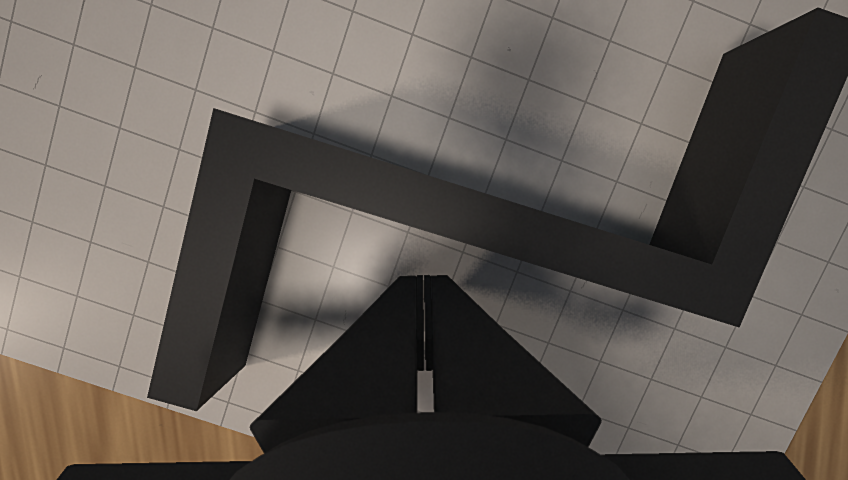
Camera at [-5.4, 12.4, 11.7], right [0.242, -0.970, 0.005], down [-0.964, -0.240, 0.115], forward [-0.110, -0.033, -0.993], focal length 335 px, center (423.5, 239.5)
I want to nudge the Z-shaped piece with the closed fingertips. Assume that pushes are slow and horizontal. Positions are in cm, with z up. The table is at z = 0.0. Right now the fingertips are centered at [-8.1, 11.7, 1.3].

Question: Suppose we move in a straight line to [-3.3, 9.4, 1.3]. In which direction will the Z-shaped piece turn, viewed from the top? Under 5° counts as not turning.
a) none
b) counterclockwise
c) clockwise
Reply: a

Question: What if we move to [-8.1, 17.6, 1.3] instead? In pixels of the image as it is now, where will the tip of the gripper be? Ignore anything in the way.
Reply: [242, 246]

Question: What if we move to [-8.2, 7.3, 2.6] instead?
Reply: [574, 341]
